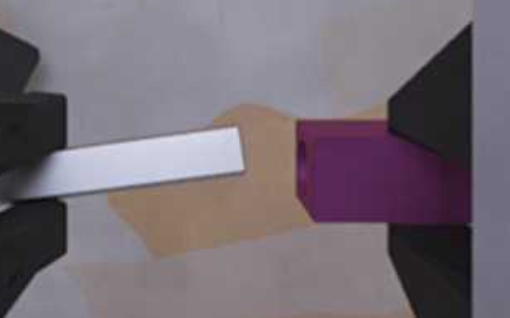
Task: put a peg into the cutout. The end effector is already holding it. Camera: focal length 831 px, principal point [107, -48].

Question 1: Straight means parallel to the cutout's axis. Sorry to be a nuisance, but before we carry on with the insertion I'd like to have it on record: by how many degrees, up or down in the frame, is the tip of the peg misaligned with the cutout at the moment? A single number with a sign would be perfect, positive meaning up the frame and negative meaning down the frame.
+8°
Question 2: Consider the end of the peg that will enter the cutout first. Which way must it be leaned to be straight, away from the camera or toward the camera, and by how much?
Away from the camera, 6°
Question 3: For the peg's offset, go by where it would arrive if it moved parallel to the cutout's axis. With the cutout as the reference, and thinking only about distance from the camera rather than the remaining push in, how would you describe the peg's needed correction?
Further from the camera
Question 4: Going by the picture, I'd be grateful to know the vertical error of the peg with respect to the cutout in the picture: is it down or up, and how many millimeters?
Up, 3 mm
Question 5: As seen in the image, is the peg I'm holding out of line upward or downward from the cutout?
upward
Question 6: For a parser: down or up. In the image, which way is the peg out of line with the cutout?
up
